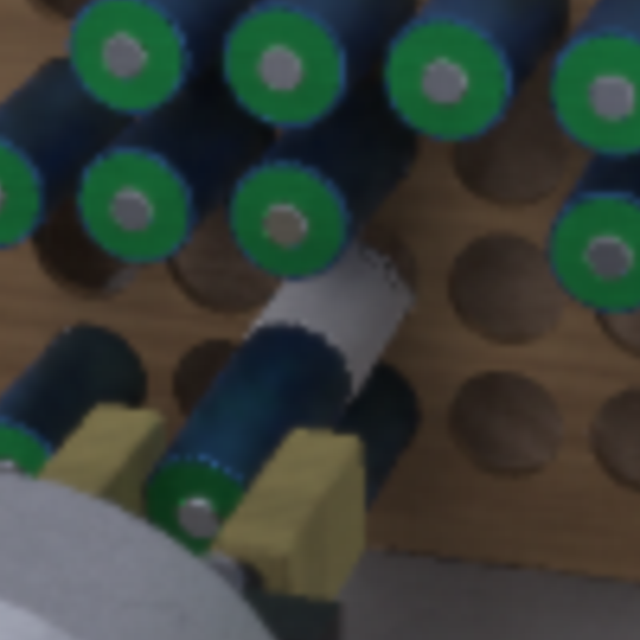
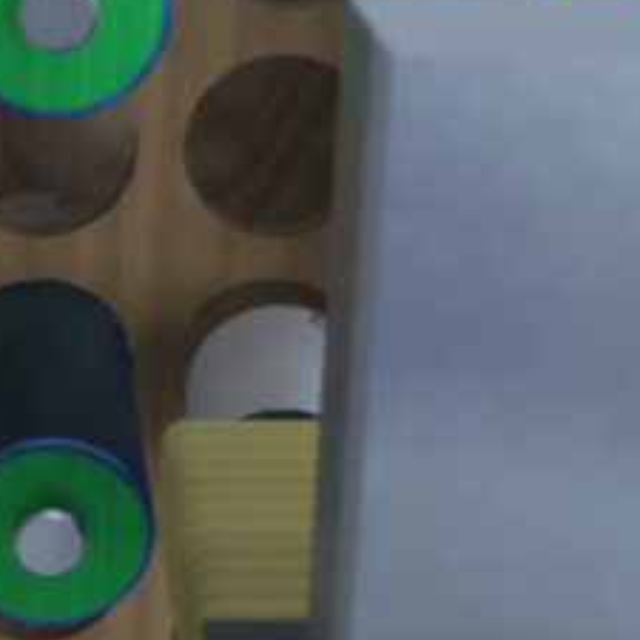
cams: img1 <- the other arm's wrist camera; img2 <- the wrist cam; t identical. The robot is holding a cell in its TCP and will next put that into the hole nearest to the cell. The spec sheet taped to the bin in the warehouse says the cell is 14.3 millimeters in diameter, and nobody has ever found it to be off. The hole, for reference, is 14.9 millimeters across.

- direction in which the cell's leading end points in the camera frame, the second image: [0.11, -0.32, 0.94]
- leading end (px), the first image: [351, 288]
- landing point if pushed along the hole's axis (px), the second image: [271, 365]
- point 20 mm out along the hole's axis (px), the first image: [313, 341]
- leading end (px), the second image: [279, 390]
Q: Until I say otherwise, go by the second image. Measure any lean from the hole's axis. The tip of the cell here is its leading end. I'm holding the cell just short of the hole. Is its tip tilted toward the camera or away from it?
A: Away from the camera.
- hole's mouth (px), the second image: [268, 364]
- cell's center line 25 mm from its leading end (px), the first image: [281, 394]
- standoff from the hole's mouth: 5 mm
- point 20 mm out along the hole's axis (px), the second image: [303, 478]
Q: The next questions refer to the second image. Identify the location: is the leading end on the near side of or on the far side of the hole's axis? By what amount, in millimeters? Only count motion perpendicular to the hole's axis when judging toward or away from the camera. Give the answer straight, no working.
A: 0 mm
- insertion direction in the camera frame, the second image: [0.00, -0.36, 0.93]
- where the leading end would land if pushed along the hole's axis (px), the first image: [362, 273]
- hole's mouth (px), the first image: [362, 275]
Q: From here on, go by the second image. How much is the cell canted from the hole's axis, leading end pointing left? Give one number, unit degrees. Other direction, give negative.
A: -5
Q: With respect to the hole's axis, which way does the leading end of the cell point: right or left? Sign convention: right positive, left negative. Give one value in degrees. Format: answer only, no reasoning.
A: +5
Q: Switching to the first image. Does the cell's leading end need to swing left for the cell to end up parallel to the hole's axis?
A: yes
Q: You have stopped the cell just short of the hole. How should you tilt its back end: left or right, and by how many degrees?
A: Right, 2°
